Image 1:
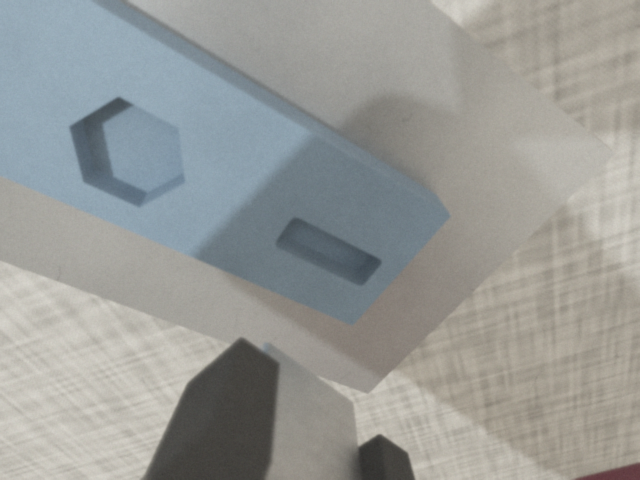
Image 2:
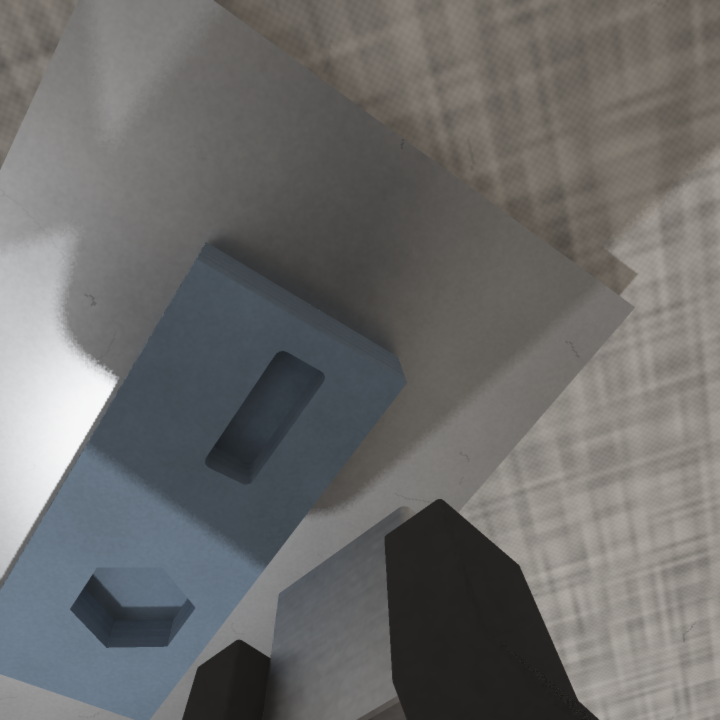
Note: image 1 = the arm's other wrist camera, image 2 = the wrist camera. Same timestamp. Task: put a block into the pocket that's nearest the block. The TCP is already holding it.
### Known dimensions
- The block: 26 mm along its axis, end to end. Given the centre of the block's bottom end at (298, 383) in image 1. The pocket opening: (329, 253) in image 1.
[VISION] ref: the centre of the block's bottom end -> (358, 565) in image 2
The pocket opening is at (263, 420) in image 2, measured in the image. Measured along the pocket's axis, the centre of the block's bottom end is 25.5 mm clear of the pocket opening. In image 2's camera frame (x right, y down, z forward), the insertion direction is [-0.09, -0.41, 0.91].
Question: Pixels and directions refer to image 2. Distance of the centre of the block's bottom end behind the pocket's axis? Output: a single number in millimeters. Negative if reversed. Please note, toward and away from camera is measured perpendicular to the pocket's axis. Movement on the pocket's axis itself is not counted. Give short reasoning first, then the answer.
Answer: Image 2: leading end at (358, 565), pocket at (263, 420)
Image 1: leading end at (298, 383), pocket at (329, 253)
Let g be the gap along the axis, d the offset away from image 2's camera, and s the offset to the right in image 2
s ≈ 14.0 mm
In image 2 it looks 19.2 mm out along the axis: 0.5 g + 0.86 d - 0.11 s = 19.2
In image 1 it looks 24.7 mm out along the axis: 0.59 g - 0.15 d + 0.8 s = 24.7
Solving: g = 25.3 mm, d = 9.4 mm
=> 9.4
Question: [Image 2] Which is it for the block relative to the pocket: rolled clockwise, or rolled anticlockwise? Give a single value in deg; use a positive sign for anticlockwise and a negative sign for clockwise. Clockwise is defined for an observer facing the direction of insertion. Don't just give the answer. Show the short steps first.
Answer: Across its leading end, its midline runs from (297, 608) to (425, 519)
Matched to the pocket, that would run from (310, 616) to (411, 509)
So it's rolled about 12° clockwise
=> -12
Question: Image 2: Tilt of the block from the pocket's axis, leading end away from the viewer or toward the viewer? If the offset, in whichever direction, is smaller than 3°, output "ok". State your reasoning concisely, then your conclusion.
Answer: If it were straight, the block would be seen about 42° from end-on
It's seen about 47° from end-on
Its back end leans 47 - 42 = 5° away from the viewer, so its leading end points toward the viewer
=> Toward
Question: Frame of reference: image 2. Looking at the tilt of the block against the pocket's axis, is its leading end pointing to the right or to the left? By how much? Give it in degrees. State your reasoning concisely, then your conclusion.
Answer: Leading end at (358, 565)
20 mm back along its center line: (359, 700)
If it were straight, that would be at (374, 690)
The difference has a component of 14.6 px to the left
At about 8.83 px/mm, that's 14.6 / 8.83 = 1.7 mm
Its back end leans asin(1.7 / 20) = 5° that way, so its leading end points to the right
=> Right, 5°
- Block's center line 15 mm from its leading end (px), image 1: (297, 448)
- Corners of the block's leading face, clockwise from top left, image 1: (238, 362), (267, 339), (355, 402), (326, 422)
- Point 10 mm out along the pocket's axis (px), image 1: (335, 279)
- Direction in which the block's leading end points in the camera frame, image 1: [0.00, -0.48, 0.87]
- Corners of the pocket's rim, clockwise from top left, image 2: (279, 347), (328, 375), (248, 487), (201, 464)
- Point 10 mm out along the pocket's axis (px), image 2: (260, 453)
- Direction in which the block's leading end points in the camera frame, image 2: [0.00, -0.48, 0.87]
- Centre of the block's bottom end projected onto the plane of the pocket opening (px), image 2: (346, 464)
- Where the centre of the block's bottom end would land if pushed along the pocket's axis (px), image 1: (292, 300)
